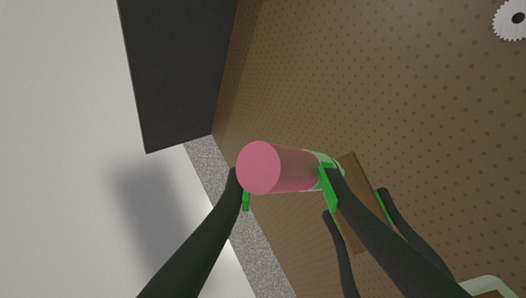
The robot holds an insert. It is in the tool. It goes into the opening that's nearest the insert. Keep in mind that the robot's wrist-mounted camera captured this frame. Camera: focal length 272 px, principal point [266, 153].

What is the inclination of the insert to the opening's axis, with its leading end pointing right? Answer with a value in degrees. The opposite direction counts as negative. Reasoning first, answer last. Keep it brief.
Leading end at [339, 172]
50 mm back along its center line: [303, 170]
If it were straight, that would be at [339, 181]
The difference has a component of 36.0 px left
At about 2.4 px/mm, that's 36.0 / 2.4 = 15.0 mm
Its tail end leans asin(15.0 / 50) = 17° that way, so its leading end points right
So: 17
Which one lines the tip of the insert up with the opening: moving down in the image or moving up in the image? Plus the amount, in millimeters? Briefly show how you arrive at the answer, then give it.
Leading end at [339, 172], opening at [339, 172]
Gap along the axis ≈ 18.3 mm
Pushed straight in, it lands at [339, 170]
Its miss has a component of 2.2 px up in the image
Scale that way ≈ 1.53 px/mm
Offset = 2.2 / 1.53 = 1.4 mm
So: 1.4 mm down
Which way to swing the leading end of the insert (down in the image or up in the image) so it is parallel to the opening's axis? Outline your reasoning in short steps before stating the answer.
Leading end at [339, 172]
50 mm back along its center line: [303, 170]
If it were straight, that would be at [339, 181]
The difference has a component of 10.0 px up in the image
At about 2.36 px/mm, that's 10.0 / 2.36 = 4.2 mm
Its tail end leans asin(4.2 / 50) = 5° that way, so its leading end points down in the image
So: up
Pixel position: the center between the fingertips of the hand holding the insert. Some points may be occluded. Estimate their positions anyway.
[284, 170]
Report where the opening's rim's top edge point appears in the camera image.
[339, 167]
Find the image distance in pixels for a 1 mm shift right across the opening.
1.6
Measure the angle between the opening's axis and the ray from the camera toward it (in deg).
4
